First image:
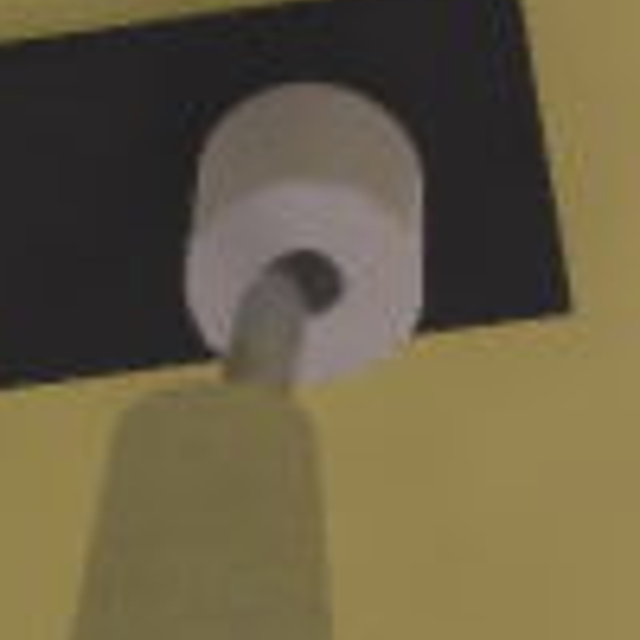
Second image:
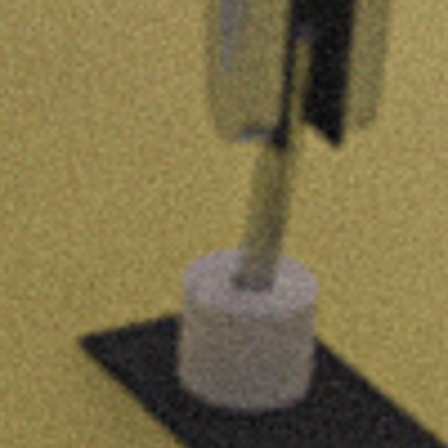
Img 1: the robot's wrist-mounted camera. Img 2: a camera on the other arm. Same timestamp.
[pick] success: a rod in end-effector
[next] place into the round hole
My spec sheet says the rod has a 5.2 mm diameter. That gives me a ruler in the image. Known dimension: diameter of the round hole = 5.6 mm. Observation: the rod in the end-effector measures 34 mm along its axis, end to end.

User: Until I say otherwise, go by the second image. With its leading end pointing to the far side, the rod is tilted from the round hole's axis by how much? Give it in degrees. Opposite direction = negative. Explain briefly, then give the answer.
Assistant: If it were straight, the rod would be seen about 62° from end-on
It's seen about 59° from end-on
Its back end leans 62 - 59 = 3° to the near side, so its leading end points to the far side
Final answer: +3

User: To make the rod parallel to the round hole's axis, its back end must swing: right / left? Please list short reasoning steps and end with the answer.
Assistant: Leading end at (256, 284)
30 mm back along its center line: (294, 63)
If it were straight, that would be at (275, 54)
The difference has a component of 19.8 px right
At about 8.53 px/mm, that's 19.8 / 8.53 = 2.3 mm
Its back end leans asin(2.3 / 30) = 4° that way, so its leading end points left
Final answer: Left

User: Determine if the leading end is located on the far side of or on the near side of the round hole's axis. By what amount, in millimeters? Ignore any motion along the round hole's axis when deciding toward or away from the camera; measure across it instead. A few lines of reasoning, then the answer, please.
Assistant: The second image: leading end at (256, 284), round hole at (251, 279)
The first image: leading end at (277, 286), round hole at (304, 286)
Let g be the gap along the axis, d the offset away from the second image's camera, and s the offset to the right in the second image
s ≈ 0.6 mm
In the second image it looks -0.6 mm out along the axis: 0.89 g + 0.46 d = -0.6
In the first image it looks -2.0 mm across the axis (right is positive): 0.93 d - 0.37 s = -2.0
Solving: g = 0.3 mm, d = -1.9 mm
Final answer: Near side, 1.9 mm
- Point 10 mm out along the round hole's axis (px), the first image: (299, 370)
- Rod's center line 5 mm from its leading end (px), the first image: (268, 329)
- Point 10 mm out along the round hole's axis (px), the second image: (257, 207)
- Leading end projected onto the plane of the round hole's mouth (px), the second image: (256, 286)
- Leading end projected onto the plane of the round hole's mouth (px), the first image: (277, 283)
